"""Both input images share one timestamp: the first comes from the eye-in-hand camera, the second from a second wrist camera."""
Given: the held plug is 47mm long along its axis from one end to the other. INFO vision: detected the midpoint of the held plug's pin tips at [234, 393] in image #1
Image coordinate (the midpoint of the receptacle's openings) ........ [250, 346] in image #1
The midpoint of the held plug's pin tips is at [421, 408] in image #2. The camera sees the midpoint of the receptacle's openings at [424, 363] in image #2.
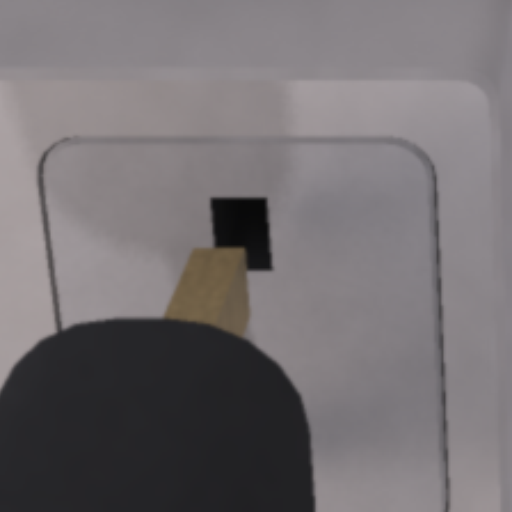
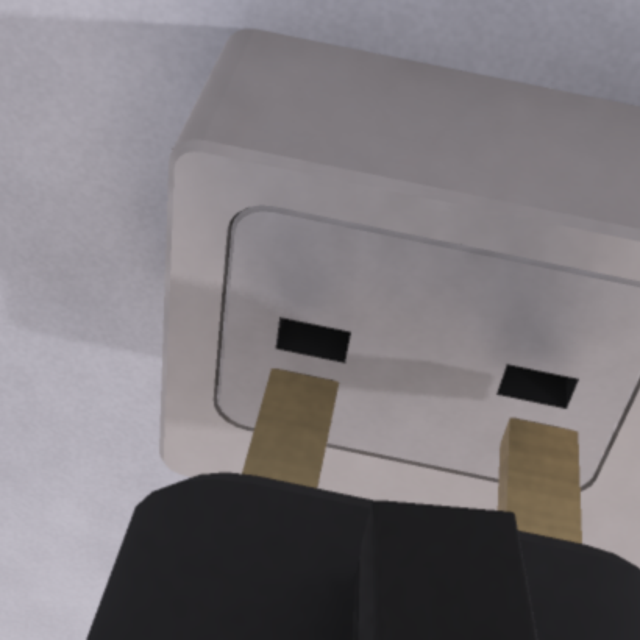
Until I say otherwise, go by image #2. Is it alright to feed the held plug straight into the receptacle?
Yes. It's lined up and straight, so guide it straight in.
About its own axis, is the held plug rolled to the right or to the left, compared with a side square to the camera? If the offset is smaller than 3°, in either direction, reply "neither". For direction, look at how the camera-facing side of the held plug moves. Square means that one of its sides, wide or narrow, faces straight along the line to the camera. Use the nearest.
Right
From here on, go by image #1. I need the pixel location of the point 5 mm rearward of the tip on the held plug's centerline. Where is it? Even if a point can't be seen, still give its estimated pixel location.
[217, 442]
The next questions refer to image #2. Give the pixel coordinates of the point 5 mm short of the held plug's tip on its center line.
[415, 456]
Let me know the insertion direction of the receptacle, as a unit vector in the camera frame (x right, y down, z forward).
[0.13, -0.56, 0.82]
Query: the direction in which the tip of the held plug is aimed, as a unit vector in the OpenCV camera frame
[0.13, -0.56, 0.82]
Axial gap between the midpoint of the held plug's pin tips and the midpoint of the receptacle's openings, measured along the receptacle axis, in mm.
5.1 mm
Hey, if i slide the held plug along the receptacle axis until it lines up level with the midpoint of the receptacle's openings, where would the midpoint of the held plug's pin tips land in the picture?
[426, 364]
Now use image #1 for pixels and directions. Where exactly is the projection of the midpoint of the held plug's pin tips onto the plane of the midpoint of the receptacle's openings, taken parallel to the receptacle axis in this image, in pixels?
[249, 348]
